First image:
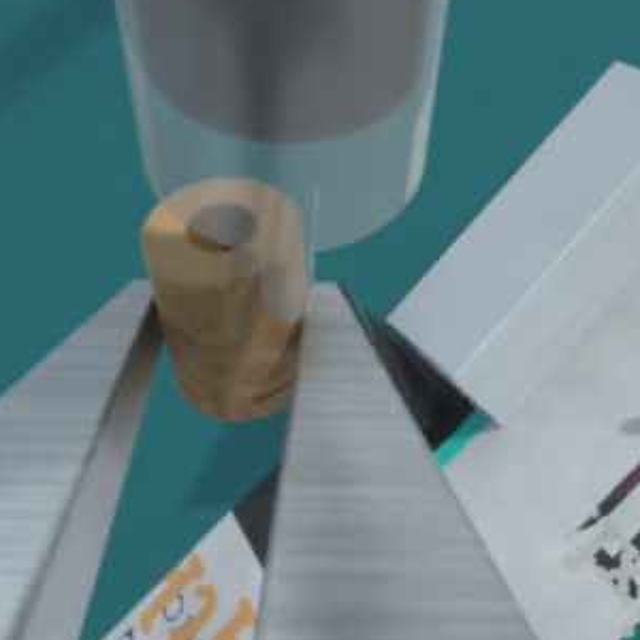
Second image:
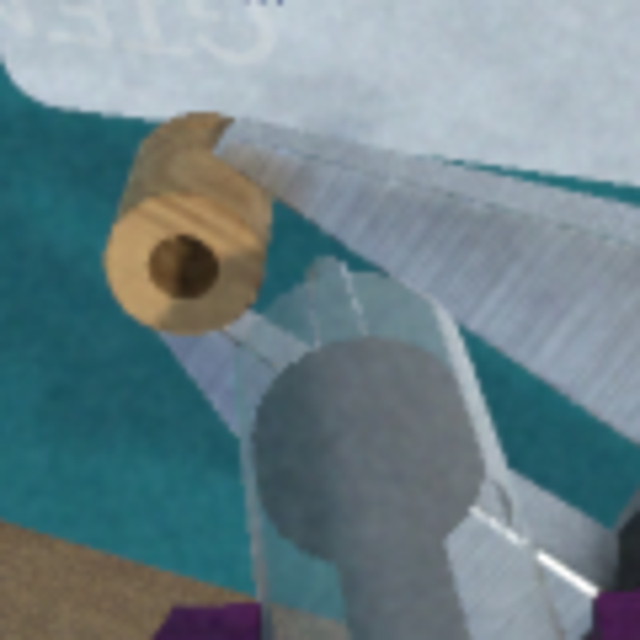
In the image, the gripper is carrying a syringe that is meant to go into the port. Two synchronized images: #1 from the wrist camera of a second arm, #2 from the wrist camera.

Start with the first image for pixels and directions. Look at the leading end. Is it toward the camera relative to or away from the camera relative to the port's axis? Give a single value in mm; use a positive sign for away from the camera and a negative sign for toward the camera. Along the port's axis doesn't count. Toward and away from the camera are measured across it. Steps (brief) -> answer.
The first image: leading end at [287, 303], port at [221, 227]
The second image: leading end at [327, 275], port at [183, 267]
Let g be the gap along the axis, d the offset away from the first image's camera, and s the offset to the right in the first image
s ≈ 5.4 mm
In the first image it looks -8.2 mm out along the axis: 0.74 g + 0.68 d - 0.02 s = -8.2
In the second image it looks 14.8 mm across the axis (right is positive): -1.0 d + 0.09 s = 14.8
Solving: g = 2.2 mm, d = -14.3 mm
Final answer: -14.3

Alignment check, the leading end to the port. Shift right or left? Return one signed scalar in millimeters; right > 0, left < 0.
-5.4

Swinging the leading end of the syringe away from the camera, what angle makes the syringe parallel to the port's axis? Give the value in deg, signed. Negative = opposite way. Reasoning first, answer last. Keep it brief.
Leading end at [287, 303]
30 mm back along its center line: [285, 60]
If it were straight, that would be at [257, 32]
The difference has a component of 27.7 px toward the camera
At about 7.63 px/mm, that's 27.7 / 7.63 = 3.6 mm
Its rear end leans asin(3.6 / 30) = 7° that way, so its leading end points away from the camera
Final answer: -7

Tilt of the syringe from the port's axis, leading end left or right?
left

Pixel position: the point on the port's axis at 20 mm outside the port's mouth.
[195, 69]

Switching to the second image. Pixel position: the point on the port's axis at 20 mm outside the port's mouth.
[161, 362]

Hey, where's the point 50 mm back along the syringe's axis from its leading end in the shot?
[391, 558]

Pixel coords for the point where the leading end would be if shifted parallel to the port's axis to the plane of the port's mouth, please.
[328, 266]

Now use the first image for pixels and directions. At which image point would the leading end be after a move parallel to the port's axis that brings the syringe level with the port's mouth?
[289, 319]

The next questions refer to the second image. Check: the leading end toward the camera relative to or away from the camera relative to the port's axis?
toward
